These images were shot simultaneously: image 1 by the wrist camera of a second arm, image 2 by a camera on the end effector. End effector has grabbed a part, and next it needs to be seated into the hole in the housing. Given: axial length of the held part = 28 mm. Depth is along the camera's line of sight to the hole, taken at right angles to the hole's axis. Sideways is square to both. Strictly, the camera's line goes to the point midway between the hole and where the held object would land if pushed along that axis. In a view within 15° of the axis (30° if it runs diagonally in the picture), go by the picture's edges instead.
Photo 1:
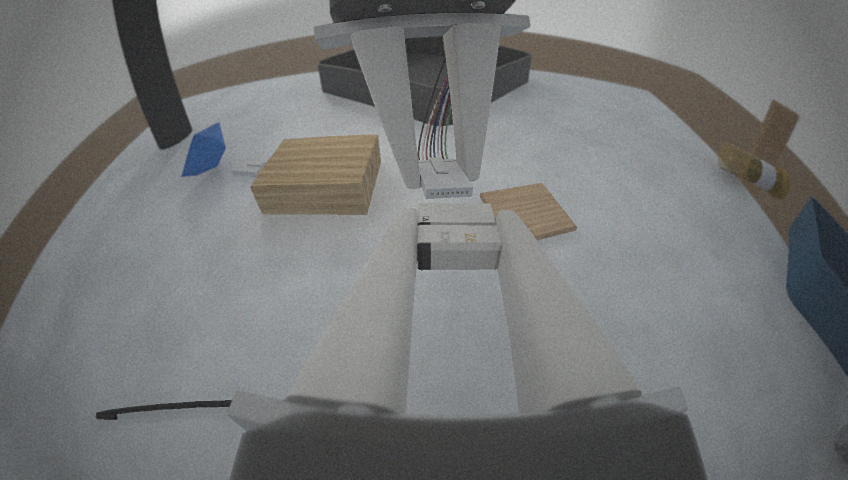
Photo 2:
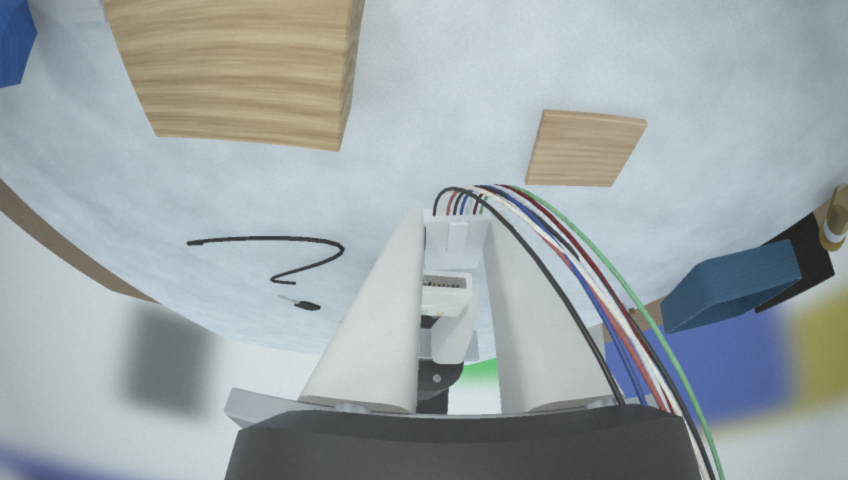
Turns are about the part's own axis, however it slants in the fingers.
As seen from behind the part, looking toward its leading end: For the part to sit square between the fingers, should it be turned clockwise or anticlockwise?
Clockwise
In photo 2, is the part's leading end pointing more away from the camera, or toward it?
Away
